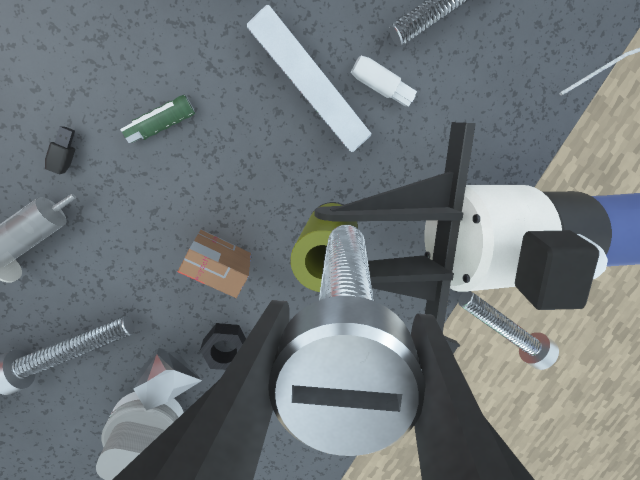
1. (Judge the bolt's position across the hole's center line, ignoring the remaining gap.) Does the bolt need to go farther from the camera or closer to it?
Farther from the camera, by 14.9 mm.
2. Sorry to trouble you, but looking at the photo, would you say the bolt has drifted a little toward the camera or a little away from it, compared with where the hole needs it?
toward
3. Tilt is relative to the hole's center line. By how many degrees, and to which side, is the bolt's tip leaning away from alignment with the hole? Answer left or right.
2 degrees, left
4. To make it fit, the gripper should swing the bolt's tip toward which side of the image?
Right
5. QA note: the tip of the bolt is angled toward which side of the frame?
Left
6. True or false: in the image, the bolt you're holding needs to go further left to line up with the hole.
True
